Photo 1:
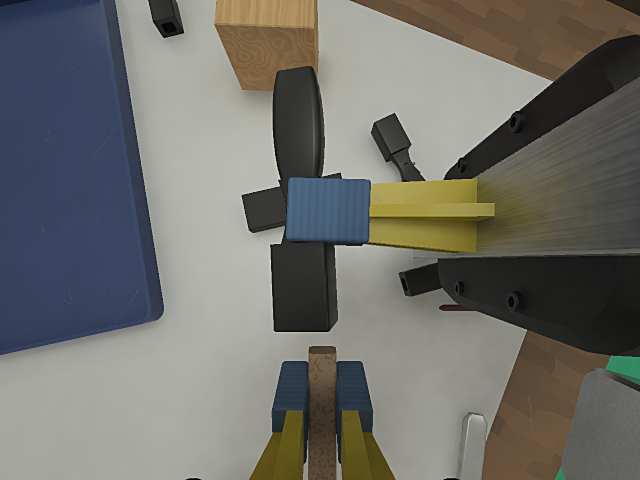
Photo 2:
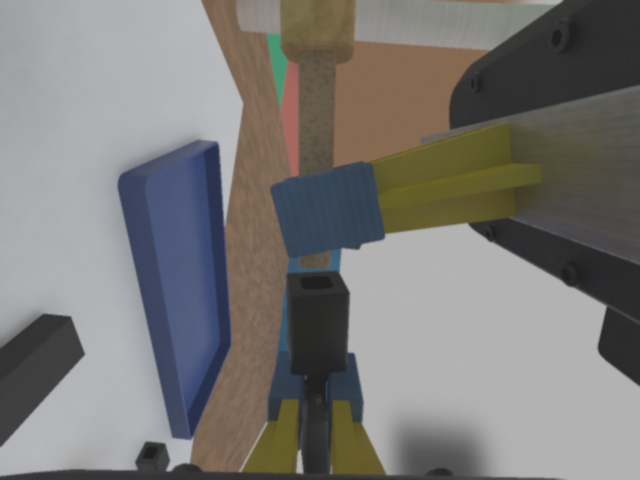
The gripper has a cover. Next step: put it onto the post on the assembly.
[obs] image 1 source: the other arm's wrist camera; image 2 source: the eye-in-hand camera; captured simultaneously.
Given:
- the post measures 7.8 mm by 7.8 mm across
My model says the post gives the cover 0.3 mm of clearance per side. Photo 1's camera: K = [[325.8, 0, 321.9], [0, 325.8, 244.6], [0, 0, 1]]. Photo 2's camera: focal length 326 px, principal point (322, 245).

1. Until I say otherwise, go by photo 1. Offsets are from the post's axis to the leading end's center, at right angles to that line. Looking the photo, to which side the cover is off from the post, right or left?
Left

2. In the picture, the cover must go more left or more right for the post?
More right

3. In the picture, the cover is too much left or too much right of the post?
Too much left

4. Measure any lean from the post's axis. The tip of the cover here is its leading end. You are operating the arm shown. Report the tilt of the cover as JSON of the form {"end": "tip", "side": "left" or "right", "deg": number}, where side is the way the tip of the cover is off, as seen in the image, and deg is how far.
{"end": "tip", "side": "right", "deg": 3}

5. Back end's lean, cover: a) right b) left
b

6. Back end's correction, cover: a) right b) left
a
